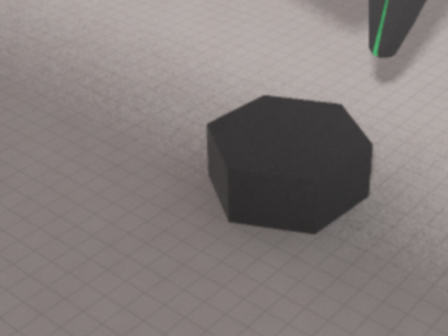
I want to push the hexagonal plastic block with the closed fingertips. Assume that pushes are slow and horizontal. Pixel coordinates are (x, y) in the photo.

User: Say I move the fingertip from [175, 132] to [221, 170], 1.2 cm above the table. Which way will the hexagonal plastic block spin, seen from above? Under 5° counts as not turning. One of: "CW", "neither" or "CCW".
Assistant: CCW
